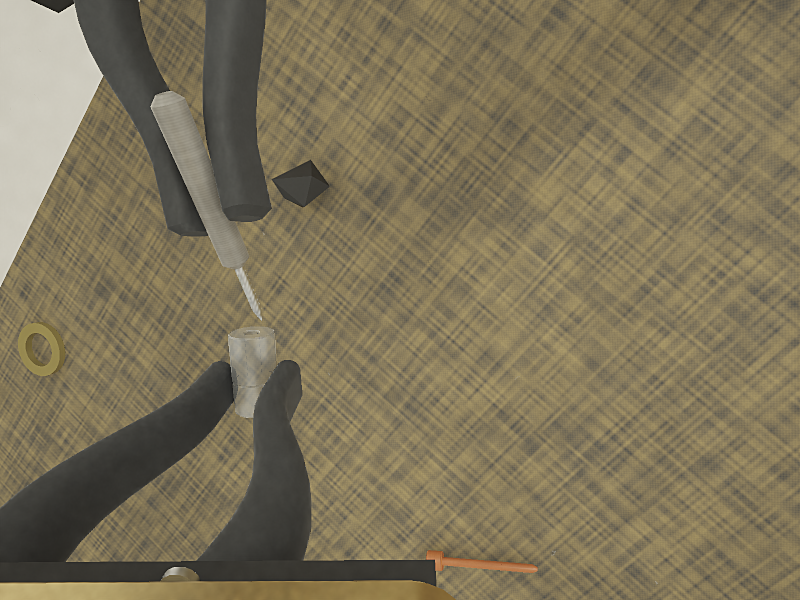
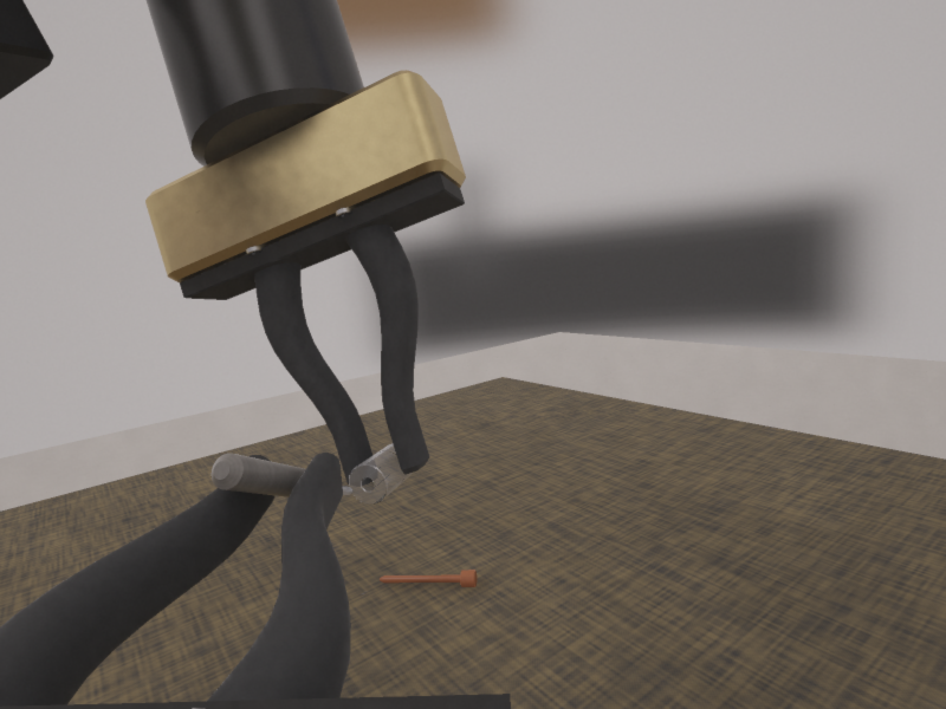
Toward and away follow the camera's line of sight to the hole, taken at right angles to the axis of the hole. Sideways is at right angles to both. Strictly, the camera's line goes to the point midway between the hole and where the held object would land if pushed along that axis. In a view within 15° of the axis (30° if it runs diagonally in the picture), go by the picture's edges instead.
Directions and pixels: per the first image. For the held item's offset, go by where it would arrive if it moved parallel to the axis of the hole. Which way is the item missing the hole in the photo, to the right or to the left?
It's missing it to the right.
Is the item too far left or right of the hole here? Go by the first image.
right
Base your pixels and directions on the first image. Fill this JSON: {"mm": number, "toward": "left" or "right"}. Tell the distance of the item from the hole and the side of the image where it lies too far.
{"mm": 3.0, "toward": "right"}
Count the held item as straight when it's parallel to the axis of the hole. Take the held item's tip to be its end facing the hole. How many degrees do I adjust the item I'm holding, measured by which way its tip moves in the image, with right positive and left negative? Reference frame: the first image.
-15°
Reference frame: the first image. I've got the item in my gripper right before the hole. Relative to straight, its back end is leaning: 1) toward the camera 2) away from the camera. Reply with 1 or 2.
1
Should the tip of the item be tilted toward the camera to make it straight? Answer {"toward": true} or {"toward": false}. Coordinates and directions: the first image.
{"toward": true}
